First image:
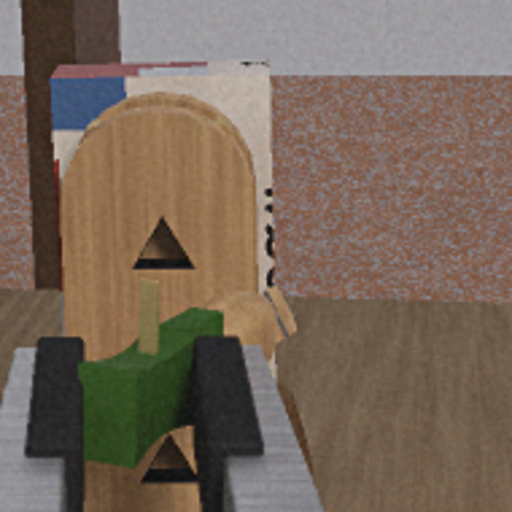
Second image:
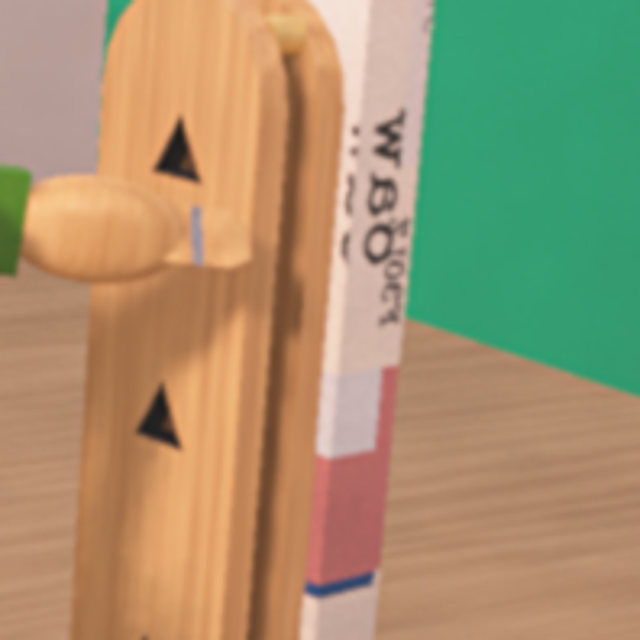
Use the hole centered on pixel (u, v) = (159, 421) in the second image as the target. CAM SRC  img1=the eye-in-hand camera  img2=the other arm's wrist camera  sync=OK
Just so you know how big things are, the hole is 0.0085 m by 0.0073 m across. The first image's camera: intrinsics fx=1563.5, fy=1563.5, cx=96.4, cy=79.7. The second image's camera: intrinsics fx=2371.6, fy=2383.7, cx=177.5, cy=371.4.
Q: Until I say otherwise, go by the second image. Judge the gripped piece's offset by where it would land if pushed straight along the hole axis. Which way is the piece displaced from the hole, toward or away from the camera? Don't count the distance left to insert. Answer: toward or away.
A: toward
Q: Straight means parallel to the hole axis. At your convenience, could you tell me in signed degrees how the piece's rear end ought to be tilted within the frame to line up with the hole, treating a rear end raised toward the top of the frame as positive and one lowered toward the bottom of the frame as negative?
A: -12°
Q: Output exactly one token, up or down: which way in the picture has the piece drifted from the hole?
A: up
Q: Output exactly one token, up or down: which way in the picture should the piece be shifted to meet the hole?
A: down
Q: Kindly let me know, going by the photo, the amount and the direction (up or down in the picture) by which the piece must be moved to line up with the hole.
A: Down, 19.1 mm
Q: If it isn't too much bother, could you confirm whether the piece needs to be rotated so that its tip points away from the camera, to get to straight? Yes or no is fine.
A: Yes
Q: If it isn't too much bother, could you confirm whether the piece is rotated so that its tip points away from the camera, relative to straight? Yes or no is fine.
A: No
